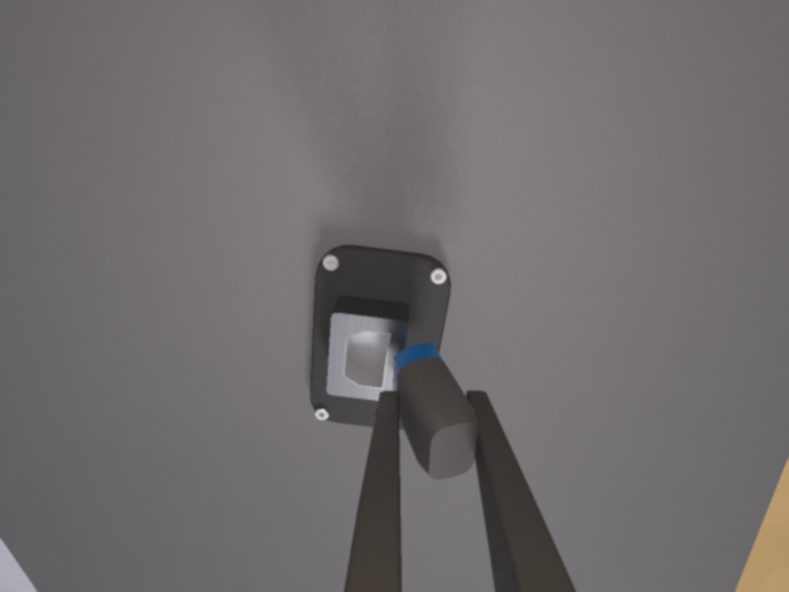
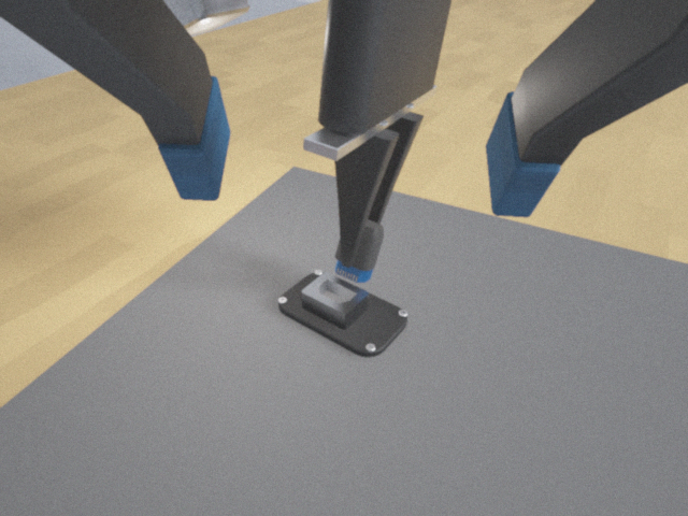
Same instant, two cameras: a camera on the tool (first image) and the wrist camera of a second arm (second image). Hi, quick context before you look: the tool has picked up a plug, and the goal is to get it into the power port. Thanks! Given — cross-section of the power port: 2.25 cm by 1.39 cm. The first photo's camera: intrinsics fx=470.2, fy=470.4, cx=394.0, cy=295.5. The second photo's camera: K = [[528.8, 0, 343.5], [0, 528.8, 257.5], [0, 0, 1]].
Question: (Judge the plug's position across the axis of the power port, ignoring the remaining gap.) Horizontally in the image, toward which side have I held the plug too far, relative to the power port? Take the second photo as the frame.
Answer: The right.
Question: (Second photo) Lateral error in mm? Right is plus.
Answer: 9.1 mm
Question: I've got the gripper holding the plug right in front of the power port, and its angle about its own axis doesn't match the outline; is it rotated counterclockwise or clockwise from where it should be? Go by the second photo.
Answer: It's rotated 7° counterclockwise from where it should be.
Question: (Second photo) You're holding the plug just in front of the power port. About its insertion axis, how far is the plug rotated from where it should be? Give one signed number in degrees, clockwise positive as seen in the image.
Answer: -7°
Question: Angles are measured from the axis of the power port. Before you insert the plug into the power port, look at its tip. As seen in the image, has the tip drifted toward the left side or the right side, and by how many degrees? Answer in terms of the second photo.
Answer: The left side, 12 degrees
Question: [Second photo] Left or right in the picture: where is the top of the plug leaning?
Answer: Right
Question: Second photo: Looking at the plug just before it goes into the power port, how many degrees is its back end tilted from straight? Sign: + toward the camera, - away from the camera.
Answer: -16°
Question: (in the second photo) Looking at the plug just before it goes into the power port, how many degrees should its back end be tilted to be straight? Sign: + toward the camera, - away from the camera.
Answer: +16°
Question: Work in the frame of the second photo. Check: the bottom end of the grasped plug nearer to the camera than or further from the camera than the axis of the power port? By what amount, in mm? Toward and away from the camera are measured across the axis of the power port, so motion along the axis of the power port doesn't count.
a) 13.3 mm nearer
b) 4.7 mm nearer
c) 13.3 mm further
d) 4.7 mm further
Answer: c
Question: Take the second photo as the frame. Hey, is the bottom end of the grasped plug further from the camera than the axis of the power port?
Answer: yes
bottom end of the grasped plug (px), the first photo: (411, 370)
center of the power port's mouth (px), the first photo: (365, 359)
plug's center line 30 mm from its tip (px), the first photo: (444, 435)
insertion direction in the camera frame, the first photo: [0.04, -0.45, 0.89]
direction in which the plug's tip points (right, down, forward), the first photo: [-0.29, -0.49, 0.82]
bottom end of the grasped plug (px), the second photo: (350, 275)
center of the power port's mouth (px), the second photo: (335, 292)
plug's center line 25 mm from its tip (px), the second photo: (361, 239)
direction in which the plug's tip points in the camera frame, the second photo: [-0.25, 0.90, 0.34]
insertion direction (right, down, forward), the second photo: [-0.04, 0.81, 0.59]
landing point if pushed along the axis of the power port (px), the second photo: (350, 279)
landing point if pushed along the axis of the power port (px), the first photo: (411, 365)
